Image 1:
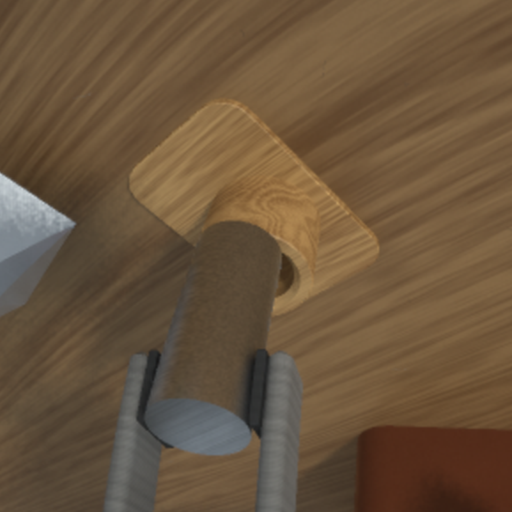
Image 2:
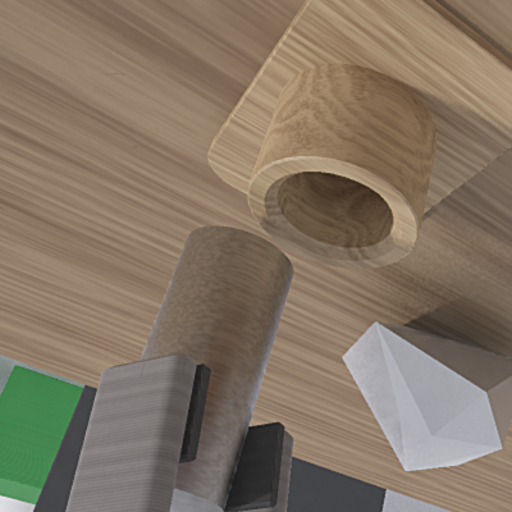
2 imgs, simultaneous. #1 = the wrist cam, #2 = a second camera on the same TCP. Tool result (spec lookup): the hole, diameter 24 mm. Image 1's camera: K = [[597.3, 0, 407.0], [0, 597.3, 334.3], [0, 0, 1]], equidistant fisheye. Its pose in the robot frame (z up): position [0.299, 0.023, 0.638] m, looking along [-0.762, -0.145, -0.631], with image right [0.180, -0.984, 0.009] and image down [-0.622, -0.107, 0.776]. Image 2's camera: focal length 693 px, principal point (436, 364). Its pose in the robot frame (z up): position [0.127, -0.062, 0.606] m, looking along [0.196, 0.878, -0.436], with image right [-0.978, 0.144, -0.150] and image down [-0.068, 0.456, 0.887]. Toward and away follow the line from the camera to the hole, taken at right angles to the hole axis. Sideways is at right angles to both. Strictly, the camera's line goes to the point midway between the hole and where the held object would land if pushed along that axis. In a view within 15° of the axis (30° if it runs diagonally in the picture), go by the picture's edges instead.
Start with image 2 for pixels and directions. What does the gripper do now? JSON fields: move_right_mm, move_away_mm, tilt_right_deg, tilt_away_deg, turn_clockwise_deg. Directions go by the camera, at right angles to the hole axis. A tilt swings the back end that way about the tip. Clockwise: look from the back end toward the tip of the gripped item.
{"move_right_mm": 15.1, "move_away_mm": -9.8, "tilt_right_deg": 0, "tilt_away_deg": 0, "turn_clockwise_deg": 0}
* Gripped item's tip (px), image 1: (239, 254)
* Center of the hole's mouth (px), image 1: (251, 277)
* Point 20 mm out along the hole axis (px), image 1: (239, 332)
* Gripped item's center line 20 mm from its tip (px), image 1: (223, 314)
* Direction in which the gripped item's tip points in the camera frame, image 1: [-0.01, -0.77, 0.64]
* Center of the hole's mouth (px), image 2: (333, 219)
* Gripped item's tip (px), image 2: (240, 259)
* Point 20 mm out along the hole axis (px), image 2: (310, 304)
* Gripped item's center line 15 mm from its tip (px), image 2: (218, 323)
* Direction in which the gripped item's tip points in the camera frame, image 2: [0.16, -0.89, 0.43]
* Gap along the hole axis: 9.7 mm
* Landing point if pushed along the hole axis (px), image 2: (253, 221)
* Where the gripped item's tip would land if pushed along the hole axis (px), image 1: (246, 228)
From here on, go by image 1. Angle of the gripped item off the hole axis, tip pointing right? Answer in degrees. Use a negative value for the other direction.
0
